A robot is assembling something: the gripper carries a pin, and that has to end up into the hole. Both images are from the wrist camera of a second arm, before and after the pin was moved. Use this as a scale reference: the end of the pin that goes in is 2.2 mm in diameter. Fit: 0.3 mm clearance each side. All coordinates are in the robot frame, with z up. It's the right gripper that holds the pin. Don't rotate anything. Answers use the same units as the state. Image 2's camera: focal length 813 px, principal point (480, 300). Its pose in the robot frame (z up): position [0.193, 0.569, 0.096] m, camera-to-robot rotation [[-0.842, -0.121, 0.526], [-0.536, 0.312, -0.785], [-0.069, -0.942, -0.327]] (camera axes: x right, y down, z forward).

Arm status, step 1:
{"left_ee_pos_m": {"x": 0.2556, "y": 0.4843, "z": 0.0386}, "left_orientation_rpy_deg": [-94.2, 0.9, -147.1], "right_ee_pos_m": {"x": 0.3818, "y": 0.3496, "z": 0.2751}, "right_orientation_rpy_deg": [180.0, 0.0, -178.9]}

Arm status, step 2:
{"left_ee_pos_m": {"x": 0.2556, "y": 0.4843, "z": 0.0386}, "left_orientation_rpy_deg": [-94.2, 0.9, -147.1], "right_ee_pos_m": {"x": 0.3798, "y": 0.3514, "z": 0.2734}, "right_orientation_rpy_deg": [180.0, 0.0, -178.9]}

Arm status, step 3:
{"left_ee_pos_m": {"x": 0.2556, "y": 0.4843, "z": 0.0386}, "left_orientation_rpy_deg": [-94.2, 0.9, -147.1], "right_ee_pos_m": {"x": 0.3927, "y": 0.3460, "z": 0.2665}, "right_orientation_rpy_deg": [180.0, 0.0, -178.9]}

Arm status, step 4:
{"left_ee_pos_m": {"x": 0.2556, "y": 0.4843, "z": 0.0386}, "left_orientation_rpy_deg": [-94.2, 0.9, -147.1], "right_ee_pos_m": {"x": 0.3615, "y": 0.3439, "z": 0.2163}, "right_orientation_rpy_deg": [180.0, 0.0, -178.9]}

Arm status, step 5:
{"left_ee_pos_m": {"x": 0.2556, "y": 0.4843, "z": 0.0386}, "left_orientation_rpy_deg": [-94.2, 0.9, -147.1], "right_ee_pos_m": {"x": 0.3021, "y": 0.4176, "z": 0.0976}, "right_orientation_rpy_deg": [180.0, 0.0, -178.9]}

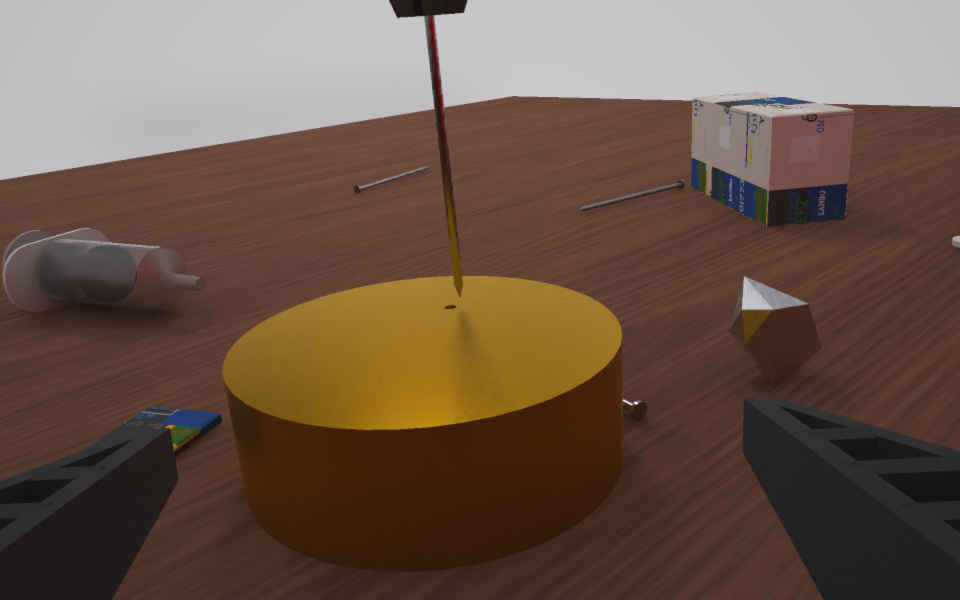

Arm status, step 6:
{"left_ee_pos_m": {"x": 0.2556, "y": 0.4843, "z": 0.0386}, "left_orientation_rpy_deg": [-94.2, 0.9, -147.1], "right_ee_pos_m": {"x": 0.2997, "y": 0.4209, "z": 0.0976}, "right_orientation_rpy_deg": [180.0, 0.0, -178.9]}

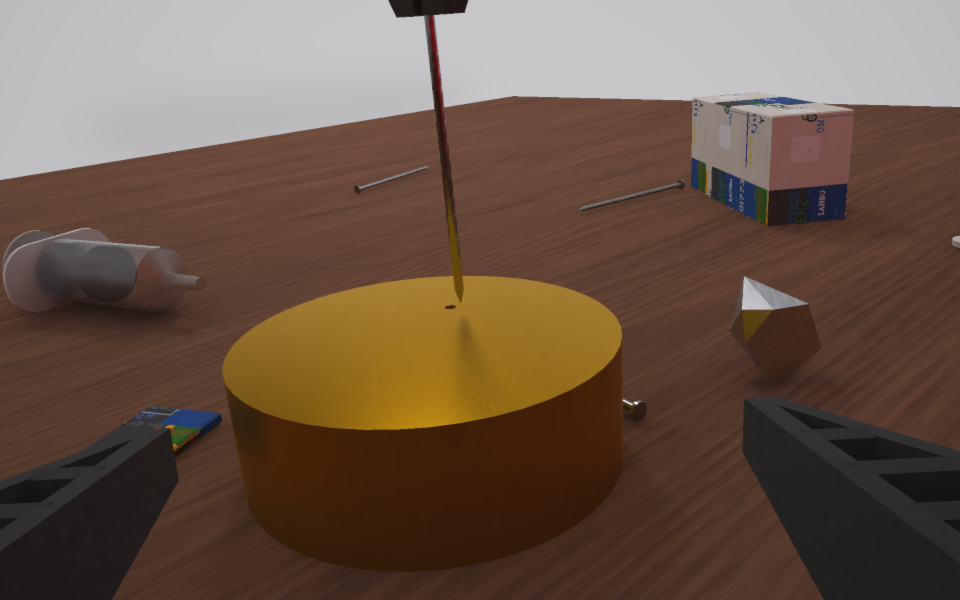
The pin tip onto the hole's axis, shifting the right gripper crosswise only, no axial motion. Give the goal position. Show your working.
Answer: Now at {"x": 0.2997, "y": 0.4209, "z": 0.0976}
Move by {"x": 0.0046, "y": -0.0020, "z": 0.0000}
x: 0.2997 + 0.0046 = 0.3043
y: 0.4209 - 0.0020 = 0.4189
z: 0.0976 + 0.0000 = 0.0976
Final answer: {"x": 0.3043, "y": 0.4189, "z": 0.0976}
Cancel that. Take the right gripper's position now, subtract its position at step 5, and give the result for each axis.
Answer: {"x": -0.0024, "y": 0.0033, "z": 0.0000}
